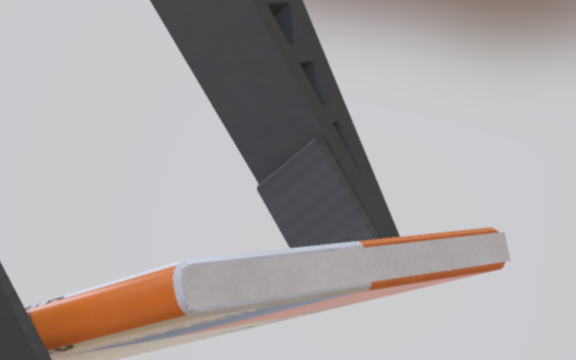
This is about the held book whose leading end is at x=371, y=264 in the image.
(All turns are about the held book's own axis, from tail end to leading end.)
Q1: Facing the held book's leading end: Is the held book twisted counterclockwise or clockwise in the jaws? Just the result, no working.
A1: Clockwise
